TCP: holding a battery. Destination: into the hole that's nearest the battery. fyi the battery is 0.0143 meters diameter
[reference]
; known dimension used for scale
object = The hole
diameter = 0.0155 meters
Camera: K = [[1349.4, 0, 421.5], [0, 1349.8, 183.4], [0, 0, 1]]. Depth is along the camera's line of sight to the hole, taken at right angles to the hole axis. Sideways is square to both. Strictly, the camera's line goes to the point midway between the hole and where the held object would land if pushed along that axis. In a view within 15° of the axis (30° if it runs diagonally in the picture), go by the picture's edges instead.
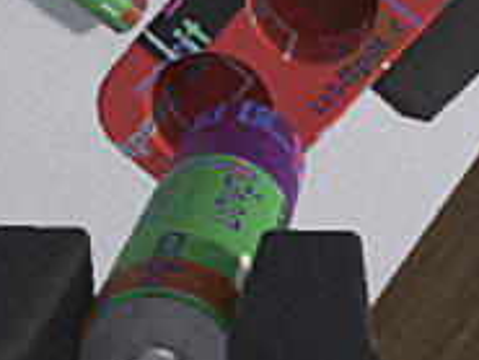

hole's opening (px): [209, 113]
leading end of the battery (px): [243, 159]
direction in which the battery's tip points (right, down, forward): [0.01, -0.35, 0.94]
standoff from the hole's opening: 9.2 mm
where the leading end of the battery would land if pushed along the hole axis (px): [253, 134]
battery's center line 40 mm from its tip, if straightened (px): [181, 315]
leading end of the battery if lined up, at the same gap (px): [197, 138]
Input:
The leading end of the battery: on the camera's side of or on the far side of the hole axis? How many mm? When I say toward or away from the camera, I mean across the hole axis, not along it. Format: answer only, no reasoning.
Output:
far side, 0.1 mm
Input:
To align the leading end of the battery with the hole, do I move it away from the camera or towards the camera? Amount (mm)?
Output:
towards, 0.1 mm
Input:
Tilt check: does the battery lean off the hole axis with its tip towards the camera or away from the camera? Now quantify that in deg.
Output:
0°
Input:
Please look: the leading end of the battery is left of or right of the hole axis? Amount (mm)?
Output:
right, 5.8 mm
